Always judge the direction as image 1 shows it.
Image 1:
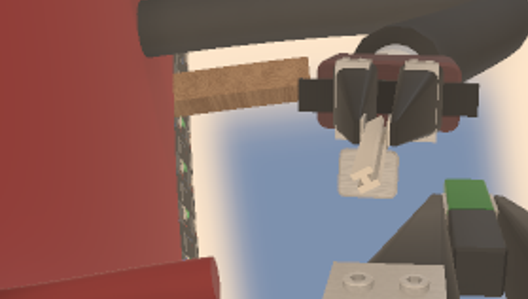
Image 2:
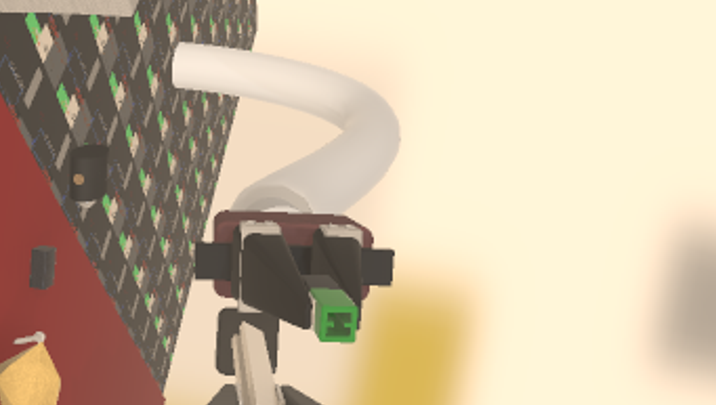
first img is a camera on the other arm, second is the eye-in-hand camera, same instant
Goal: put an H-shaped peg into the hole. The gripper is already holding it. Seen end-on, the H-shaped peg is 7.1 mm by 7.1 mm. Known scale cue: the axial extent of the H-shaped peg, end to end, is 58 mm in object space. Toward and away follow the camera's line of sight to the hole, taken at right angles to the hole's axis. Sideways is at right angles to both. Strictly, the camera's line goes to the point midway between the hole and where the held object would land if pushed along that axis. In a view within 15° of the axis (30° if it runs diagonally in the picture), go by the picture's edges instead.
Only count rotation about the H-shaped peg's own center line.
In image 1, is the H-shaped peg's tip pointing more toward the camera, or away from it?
Toward
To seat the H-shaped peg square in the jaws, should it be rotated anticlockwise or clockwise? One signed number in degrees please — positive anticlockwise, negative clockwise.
-28
